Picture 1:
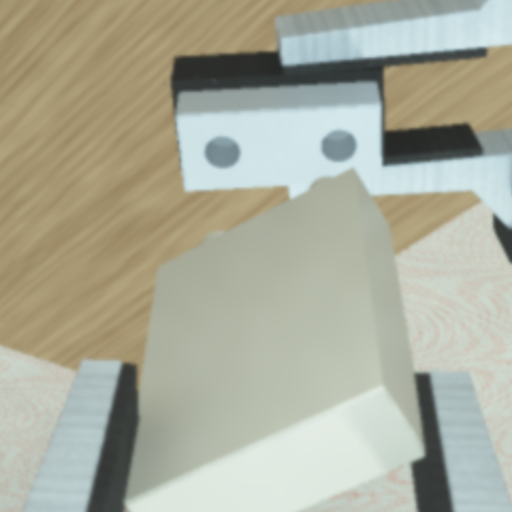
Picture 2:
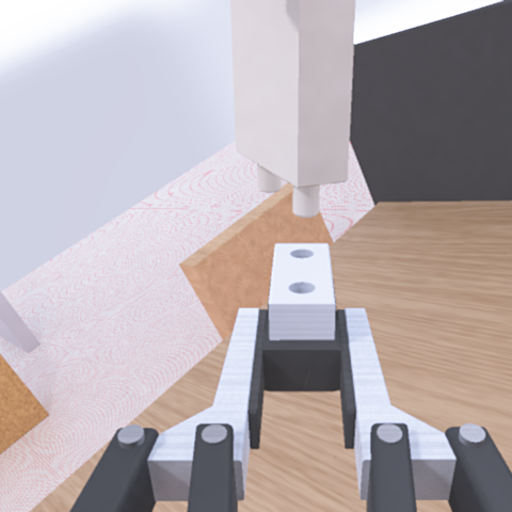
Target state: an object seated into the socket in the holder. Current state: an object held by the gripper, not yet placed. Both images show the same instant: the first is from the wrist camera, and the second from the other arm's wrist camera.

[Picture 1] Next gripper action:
Roll the object 27° clockwise, as seen from its tail end. Move the object 1.5 mm to the right and 3.7 mm toward the viewer. Then push it straight in.
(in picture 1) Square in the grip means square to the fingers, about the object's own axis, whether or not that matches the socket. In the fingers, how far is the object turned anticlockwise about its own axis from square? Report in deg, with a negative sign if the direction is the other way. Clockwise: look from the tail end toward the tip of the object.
32
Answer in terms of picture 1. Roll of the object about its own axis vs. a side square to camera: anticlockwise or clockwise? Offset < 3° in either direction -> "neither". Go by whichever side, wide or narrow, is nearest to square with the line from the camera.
anticlockwise
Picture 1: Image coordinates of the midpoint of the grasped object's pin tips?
[272, 217]
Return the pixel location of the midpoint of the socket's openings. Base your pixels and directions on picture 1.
[280, 149]
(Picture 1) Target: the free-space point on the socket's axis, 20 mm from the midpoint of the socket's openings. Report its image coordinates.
[281, 207]
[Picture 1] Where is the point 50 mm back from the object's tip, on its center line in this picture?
[273, 414]
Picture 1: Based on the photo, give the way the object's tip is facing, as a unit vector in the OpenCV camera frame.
[-0.02, -0.56, 0.83]
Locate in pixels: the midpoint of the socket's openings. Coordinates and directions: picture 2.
[301, 269]
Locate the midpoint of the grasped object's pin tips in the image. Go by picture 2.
[286, 201]
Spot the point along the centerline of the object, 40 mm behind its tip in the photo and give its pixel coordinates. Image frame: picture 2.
[286, 17]
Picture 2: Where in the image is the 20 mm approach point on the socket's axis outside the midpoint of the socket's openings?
[301, 191]
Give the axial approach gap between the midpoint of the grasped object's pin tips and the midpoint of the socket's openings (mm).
17.0 mm
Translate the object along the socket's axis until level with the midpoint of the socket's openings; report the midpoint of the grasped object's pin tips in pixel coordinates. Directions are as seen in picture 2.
[287, 266]
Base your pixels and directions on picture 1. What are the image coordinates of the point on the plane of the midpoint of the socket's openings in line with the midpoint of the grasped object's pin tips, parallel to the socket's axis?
[272, 168]
